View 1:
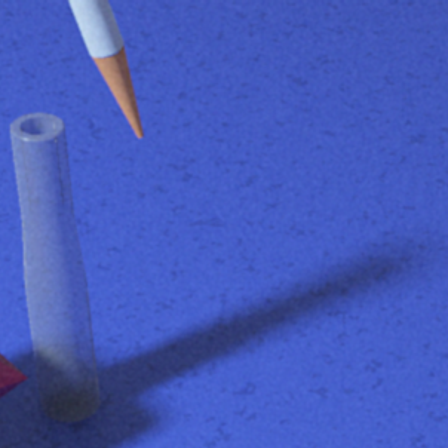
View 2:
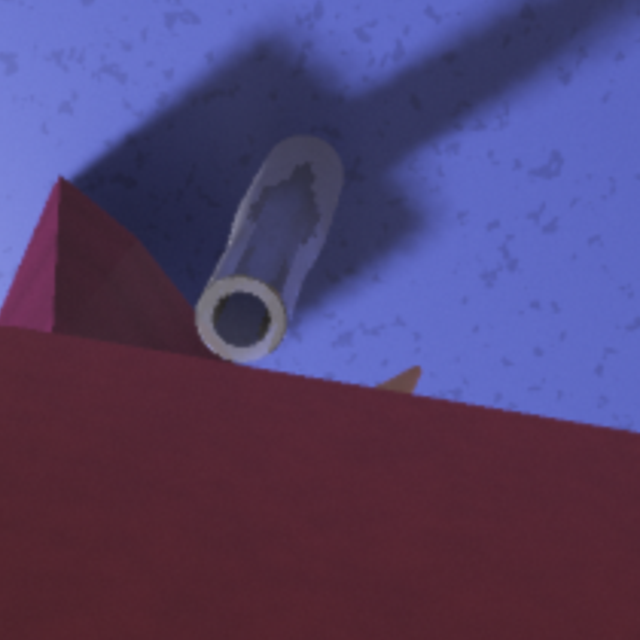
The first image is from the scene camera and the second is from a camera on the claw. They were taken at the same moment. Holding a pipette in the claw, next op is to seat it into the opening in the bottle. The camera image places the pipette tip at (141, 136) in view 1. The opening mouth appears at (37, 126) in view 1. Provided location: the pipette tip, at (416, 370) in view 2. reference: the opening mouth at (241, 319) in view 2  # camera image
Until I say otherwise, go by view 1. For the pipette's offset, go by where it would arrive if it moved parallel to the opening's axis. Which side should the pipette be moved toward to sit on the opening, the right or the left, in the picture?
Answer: left
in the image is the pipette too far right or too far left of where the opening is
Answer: too far right
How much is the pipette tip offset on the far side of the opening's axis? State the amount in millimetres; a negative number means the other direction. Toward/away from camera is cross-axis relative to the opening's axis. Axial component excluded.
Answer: -9
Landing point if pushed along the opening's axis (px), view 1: (141, 137)
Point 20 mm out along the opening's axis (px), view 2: (221, 365)
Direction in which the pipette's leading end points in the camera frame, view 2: [0.34, -0.17, 0.92]
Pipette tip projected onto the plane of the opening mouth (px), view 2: (417, 369)
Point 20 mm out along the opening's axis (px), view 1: (29, 59)
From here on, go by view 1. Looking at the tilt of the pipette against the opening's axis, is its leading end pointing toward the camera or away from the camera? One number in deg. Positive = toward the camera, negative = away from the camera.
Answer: 3
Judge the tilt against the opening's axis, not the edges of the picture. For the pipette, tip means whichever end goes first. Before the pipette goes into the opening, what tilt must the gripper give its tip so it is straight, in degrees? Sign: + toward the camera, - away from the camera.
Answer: -3°
